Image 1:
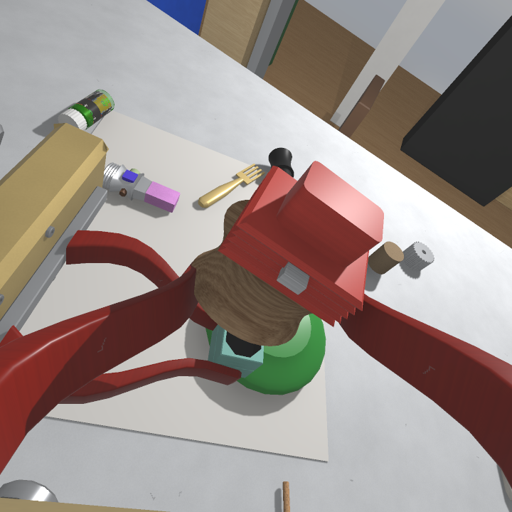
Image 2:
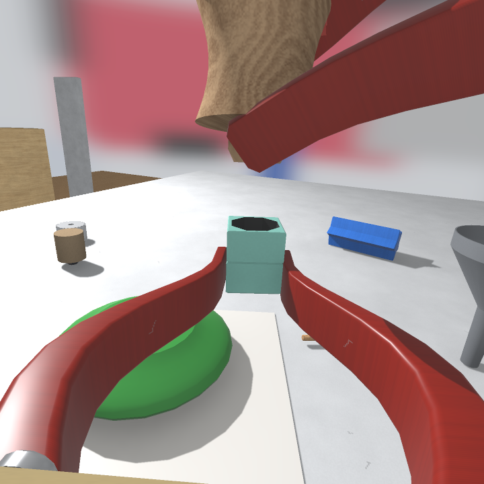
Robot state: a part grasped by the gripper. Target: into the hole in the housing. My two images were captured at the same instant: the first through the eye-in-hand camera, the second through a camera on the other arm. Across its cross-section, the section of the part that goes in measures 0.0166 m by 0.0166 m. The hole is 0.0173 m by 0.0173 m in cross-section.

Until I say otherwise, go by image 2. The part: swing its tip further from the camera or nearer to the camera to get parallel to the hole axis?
further

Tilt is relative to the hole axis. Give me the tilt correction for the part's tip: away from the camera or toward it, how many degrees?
Away from the camera, 6°

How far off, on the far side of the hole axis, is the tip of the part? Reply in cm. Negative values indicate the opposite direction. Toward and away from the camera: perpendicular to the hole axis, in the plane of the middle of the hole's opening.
-1.26

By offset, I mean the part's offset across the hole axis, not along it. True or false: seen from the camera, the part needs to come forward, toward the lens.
False
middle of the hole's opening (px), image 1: (244, 337)
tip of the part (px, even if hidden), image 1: (235, 306)
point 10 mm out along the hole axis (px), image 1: (252, 329)
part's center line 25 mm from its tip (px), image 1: (267, 276)
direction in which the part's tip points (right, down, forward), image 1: [-0.47, 0.52, 0.71]
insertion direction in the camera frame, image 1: [-0.38, 0.56, 0.74]
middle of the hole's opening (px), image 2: (255, 223)
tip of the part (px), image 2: (257, 162)
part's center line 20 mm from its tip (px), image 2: (260, 90)
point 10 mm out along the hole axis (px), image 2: (256, 196)
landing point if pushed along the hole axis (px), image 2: (253, 234)
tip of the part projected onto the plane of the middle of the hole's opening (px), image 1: (218, 328)

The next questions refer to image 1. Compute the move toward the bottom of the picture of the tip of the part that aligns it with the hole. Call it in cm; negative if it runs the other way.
0.21

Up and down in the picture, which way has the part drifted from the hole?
Up
